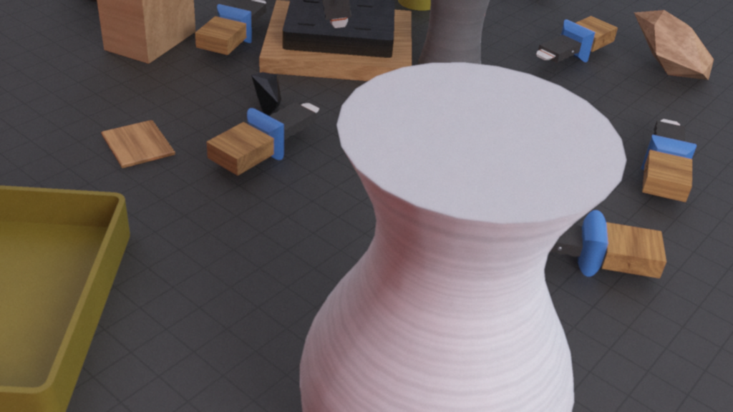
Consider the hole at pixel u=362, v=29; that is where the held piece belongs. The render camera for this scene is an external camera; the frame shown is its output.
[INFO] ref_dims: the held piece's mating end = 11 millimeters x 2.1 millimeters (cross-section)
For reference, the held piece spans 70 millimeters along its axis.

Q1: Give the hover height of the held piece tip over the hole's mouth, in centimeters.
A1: 0.19
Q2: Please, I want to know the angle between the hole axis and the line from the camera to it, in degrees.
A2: 64
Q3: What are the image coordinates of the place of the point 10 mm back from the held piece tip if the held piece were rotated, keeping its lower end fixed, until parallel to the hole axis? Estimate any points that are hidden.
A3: (340, 11)
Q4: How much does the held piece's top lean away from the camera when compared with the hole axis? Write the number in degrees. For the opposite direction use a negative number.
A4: -5
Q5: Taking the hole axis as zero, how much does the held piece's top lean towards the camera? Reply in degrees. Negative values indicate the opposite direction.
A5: 5
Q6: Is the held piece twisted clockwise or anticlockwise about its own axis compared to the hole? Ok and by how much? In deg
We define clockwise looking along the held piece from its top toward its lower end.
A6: 6° anticlockwise
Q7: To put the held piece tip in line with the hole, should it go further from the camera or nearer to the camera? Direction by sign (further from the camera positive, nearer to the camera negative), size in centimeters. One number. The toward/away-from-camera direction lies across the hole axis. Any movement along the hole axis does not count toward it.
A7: 0.30
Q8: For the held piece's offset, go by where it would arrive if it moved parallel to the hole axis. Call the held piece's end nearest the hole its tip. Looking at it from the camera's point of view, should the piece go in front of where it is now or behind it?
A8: behind
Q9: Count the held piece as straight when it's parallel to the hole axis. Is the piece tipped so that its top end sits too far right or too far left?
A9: left
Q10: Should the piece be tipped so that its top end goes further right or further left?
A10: right
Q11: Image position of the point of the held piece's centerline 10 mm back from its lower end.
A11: (337, 12)
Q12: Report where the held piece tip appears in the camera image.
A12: (339, 26)
